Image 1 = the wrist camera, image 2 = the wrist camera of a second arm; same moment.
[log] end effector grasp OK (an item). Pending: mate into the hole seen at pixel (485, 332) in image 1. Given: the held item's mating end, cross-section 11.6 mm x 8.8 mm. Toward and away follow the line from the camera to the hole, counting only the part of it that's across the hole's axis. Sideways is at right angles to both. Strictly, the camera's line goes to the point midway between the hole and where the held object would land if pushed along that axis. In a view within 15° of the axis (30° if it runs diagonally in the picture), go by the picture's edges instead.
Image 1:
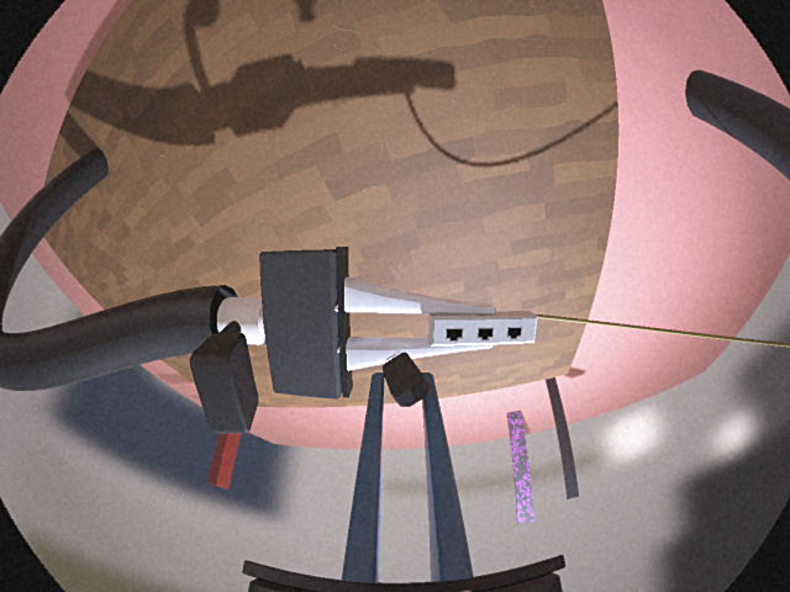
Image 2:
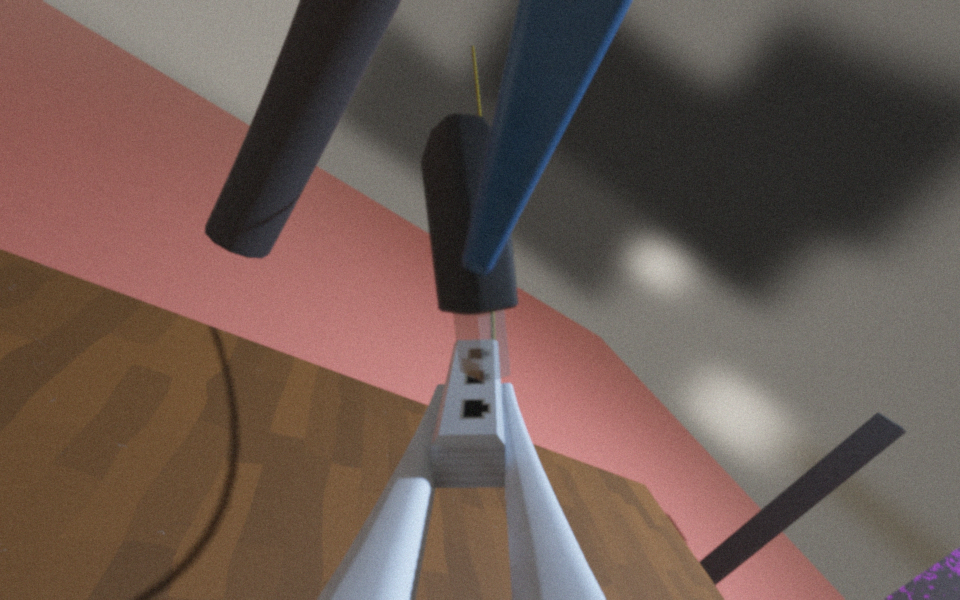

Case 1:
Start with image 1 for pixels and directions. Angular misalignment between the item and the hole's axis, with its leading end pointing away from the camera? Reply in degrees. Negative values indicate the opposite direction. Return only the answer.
0
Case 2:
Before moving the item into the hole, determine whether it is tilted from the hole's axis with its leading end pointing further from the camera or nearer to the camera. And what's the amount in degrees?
0°
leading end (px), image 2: (484, 374)
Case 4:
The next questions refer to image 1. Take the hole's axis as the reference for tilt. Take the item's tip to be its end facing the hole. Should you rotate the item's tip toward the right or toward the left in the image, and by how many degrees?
Toward the right, 10°
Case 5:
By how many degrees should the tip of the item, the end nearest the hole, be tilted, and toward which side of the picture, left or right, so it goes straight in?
10° to the right
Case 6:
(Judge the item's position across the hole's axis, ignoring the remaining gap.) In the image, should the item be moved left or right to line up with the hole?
Right
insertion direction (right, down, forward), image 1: [0.00, -0.17, 0.98]
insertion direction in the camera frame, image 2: [0.03, 0.97, 0.26]
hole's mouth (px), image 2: (475, 377)
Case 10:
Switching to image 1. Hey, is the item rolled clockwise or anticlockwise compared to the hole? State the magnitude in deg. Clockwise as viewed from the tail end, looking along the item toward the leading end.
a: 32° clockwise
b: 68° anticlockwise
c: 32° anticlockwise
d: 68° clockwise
c
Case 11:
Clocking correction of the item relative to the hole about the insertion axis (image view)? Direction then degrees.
CW 32 deg
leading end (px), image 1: (394, 358)
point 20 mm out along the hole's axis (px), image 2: (473, 333)
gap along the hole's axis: 36 mm
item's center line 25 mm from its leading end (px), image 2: (472, 263)
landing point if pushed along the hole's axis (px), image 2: (487, 505)
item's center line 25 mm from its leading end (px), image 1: (401, 372)
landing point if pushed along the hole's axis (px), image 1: (394, 340)
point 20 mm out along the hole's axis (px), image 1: (494, 341)
